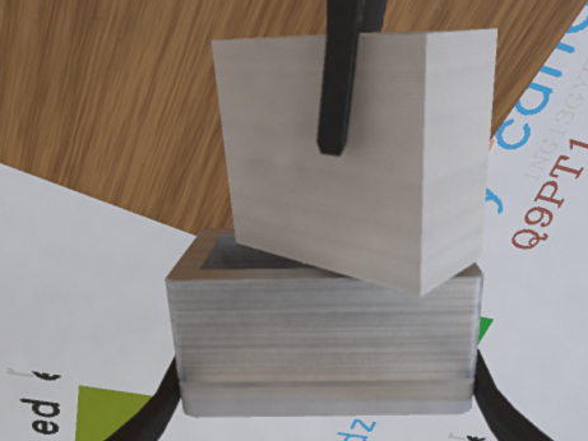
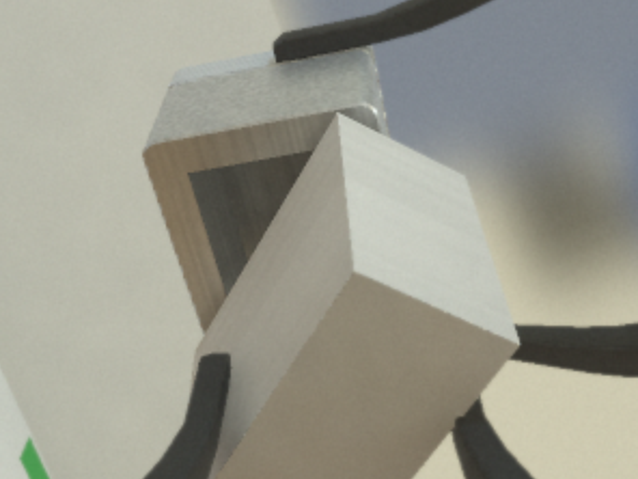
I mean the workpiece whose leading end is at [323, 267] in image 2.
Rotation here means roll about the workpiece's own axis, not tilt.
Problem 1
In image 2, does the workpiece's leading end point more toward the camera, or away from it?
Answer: Away
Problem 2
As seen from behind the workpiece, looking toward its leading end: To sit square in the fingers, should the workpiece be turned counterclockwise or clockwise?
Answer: Counterclockwise
